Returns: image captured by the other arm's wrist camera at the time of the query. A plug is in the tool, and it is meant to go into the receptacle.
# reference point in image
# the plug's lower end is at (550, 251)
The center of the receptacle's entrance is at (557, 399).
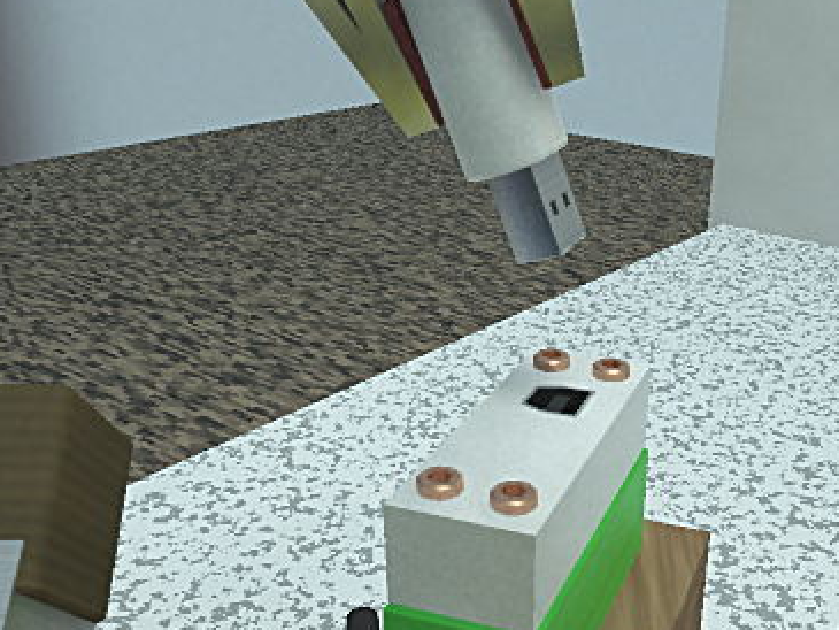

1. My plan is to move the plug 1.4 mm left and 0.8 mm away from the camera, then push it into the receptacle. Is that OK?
No. That move goes the wrong way. Swing the plug's rear end 21° right and 5° towards the camera, pivoting on its tip. Twist it 7° counterclockwise, as seen from its rear end. Shift the plug 1.4 mm right and 0.8 mm away from the camera. Then push it straight in.
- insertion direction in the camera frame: [-0.03, 0.91, 0.42]
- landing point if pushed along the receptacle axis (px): (546, 401)
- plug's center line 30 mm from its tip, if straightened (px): (556, 5)
